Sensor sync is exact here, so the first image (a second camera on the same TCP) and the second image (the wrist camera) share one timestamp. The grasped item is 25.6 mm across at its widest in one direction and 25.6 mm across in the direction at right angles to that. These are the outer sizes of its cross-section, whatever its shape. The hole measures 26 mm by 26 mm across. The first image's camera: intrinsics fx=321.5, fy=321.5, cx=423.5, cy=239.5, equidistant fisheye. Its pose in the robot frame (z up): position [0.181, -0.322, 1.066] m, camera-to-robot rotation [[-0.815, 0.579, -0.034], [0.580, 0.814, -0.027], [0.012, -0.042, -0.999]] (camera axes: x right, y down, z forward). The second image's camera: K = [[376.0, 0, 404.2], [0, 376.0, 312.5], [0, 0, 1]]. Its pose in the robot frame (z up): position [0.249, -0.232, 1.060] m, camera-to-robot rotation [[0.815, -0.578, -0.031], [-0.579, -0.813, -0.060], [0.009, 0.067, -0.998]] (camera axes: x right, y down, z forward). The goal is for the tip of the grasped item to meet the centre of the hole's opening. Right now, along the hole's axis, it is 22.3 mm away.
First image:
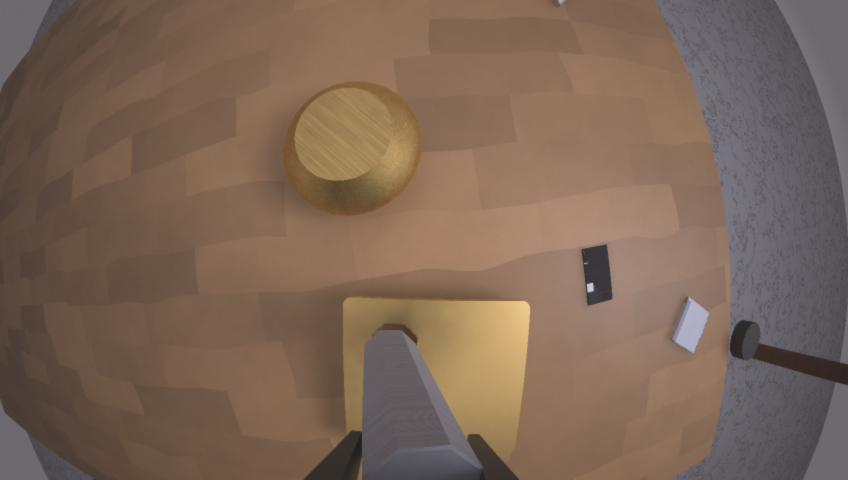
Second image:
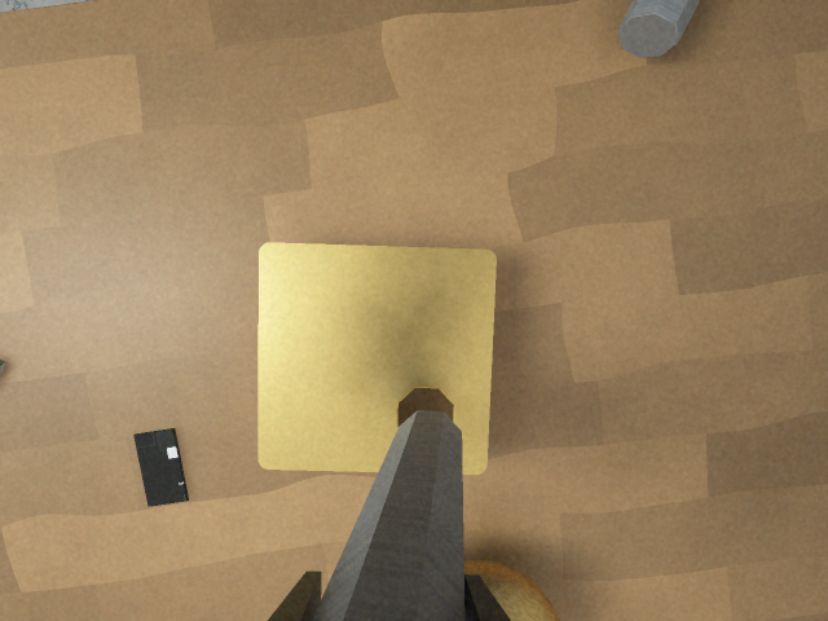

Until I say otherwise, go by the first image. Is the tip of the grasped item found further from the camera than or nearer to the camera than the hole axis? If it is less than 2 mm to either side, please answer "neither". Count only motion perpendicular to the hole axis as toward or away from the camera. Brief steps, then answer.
The first image: tip at (390, 353), hole at (394, 346)
The second image: tip at (429, 441), hole at (425, 416)
Let g be the gap along the axis, d the offset away from the first image's camera, and s the offset to the right in the first image
s ≈ -0.9 mm
In the first image it looks 4.2 mm out along the axis: 0.3 g + 0.96 d + 0.01 s = 4.2
In the second image it looks 9.9 mm out along the axis: 0.33 g - 0.84 d - 0.43 s = 9.9
Solving: g = 22.3 mm, d = -2.6 mm
=> nearer
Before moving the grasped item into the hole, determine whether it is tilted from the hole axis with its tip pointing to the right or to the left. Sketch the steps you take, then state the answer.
Tip at (390, 353)
50 mm back along its center line: (399, 396)
If it were straight, that would be at (377, 395)
The difference has a component of 21.4 px to the right
At about 2.84 px/mm, that's 21.4 / 2.84 = 7.5 mm
Its back end leans asin(7.5 / 50) = 9° that way, so its tip points to the left
=> left
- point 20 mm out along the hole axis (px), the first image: (391, 357)
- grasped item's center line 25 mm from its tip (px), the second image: (424, 470)
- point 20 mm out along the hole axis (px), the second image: (428, 432)
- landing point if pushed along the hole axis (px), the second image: (426, 421)
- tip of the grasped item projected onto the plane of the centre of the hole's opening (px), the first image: (393, 342)
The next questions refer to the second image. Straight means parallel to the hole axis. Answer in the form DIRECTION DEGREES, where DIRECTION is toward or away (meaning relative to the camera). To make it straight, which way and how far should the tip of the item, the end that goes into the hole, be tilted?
toward 2
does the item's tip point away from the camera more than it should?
yes
